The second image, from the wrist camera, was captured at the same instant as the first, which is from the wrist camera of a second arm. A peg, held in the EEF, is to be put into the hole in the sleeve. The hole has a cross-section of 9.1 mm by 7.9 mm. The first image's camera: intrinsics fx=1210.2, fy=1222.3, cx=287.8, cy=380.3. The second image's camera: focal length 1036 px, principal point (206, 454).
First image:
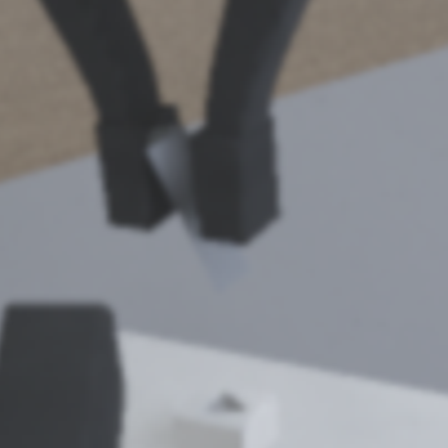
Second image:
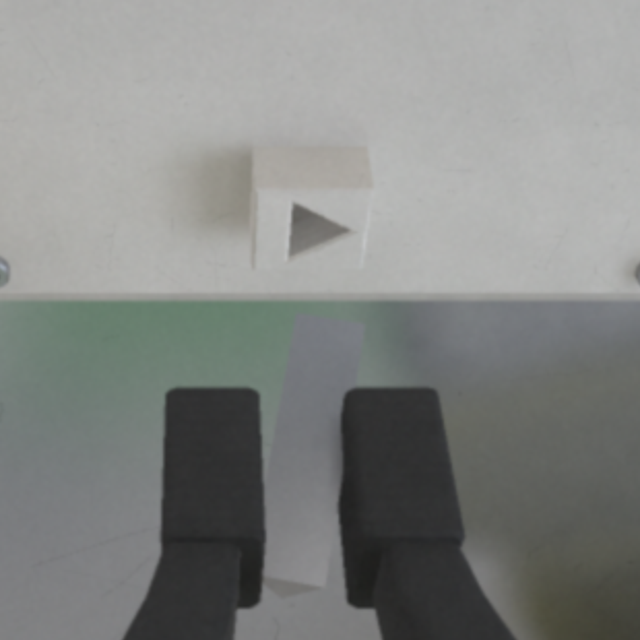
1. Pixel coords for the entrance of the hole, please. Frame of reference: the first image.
(223, 403)
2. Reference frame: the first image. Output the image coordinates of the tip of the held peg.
(228, 278)
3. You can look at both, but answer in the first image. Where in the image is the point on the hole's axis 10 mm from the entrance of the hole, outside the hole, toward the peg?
(219, 356)
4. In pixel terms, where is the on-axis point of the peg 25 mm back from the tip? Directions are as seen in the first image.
(172, 159)
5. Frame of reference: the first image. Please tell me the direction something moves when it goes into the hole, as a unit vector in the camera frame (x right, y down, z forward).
[0.06, 0.86, 0.51]
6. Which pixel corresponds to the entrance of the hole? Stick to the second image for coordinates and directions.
(310, 232)
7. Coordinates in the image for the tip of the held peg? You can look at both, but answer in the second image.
(328, 328)
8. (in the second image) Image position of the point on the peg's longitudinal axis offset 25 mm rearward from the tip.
(292, 540)
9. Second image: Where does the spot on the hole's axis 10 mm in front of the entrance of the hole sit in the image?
(315, 285)
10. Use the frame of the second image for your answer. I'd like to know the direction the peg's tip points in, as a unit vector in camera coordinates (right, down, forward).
[0.19, -0.90, 0.39]
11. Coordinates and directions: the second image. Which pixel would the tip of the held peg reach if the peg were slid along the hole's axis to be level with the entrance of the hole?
(314, 198)
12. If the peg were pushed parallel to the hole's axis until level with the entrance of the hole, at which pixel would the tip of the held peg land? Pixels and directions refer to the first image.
(238, 389)
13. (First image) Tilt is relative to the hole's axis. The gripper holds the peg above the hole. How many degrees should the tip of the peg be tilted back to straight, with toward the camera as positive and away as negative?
+7°
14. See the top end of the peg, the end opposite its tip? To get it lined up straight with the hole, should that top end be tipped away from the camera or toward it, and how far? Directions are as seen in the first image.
Away from the camera, 7 degrees.
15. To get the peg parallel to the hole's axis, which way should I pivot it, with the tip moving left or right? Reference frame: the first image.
left
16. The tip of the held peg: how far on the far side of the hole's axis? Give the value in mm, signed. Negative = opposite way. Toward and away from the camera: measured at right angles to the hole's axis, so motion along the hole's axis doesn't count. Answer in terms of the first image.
4.6
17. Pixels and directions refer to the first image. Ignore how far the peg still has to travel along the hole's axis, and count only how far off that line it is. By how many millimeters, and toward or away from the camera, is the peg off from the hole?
4.6 mm away from the camera.
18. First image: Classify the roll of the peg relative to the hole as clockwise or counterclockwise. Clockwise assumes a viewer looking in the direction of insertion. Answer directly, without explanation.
counterclockwise
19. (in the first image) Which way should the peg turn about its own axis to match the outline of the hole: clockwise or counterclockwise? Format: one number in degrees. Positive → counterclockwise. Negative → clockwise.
-29
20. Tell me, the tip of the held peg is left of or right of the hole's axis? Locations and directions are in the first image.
right
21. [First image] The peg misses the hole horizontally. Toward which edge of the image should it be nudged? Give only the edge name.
left
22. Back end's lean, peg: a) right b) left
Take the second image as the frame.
b
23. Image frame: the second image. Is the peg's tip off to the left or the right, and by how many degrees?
The right, 13°
